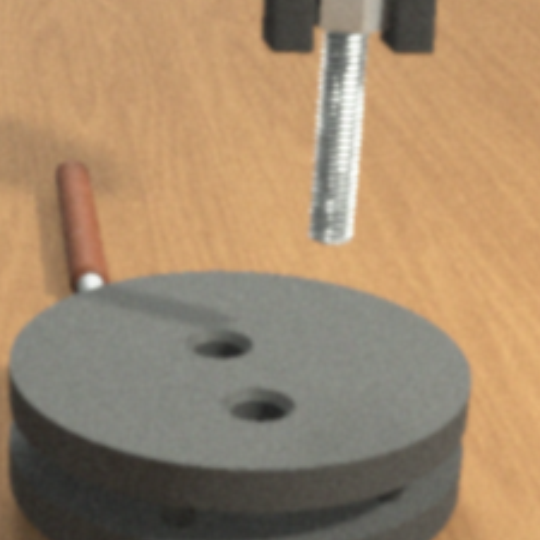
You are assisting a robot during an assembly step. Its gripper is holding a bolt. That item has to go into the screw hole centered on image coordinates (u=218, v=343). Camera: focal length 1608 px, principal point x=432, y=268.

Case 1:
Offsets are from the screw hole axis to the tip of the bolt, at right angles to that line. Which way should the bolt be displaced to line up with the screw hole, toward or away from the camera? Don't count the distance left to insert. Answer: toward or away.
toward
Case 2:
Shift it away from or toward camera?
Toward
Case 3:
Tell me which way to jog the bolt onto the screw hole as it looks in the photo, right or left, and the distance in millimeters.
Left, 19 millimeters
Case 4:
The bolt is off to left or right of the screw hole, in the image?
Right
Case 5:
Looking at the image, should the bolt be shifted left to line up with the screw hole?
Yes
